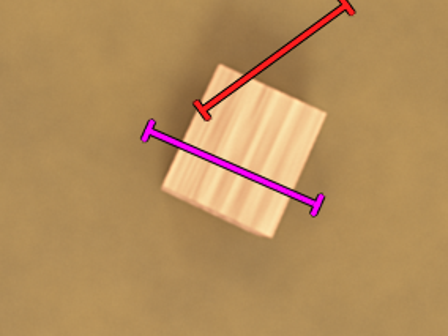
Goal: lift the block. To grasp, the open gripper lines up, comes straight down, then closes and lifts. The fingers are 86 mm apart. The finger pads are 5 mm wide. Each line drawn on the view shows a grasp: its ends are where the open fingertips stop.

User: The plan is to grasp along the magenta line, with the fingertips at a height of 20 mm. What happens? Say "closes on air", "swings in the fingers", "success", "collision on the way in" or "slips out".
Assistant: success
